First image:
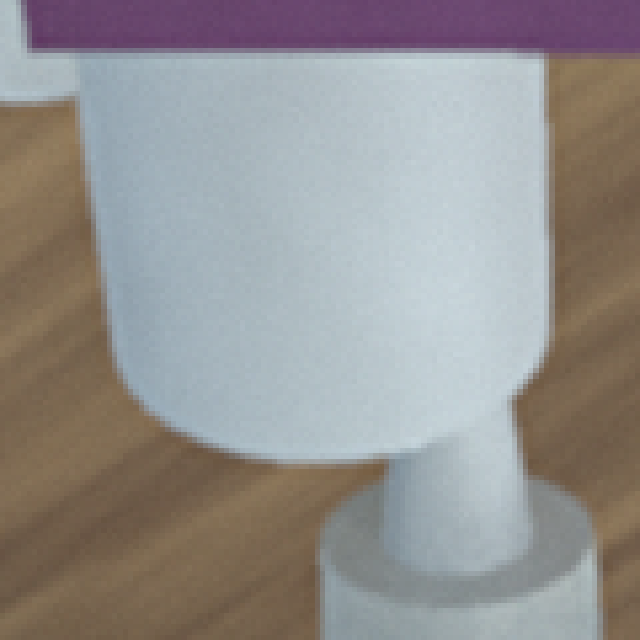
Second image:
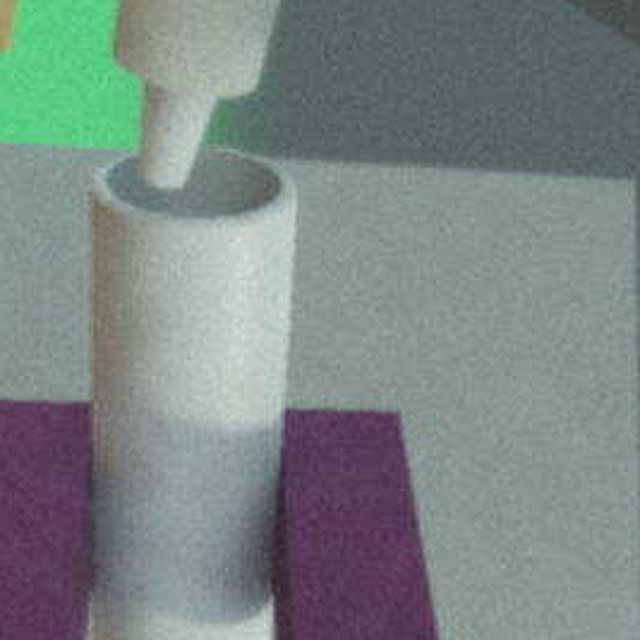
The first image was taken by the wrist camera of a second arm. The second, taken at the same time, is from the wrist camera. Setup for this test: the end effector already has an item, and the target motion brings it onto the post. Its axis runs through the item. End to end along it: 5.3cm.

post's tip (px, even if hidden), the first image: (449, 332)
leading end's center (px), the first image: (333, 331)
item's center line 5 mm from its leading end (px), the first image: (322, 203)
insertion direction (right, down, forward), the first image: [0.00, 0.86, 0.51]
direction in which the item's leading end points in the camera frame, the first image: [-0.01, 0.76, 0.65]
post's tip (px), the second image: (161, 177)
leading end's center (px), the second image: (194, 181)
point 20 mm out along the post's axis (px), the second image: (108, 430)
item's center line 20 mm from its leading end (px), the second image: (187, 431)
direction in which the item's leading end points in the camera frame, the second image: [0.06, -0.86, -0.50]
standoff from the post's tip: 1.3 mm
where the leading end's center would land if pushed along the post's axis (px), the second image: (198, 164)
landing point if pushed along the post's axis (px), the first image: (335, 366)

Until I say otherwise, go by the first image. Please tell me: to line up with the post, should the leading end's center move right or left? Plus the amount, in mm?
right, 3.8 mm

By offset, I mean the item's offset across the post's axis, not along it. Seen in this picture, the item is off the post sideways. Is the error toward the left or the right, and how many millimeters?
Toward the left, 3.8 mm

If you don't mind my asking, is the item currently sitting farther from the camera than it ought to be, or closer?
closer

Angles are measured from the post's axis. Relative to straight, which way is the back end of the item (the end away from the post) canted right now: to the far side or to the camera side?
Camera side

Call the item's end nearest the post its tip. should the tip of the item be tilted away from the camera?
no
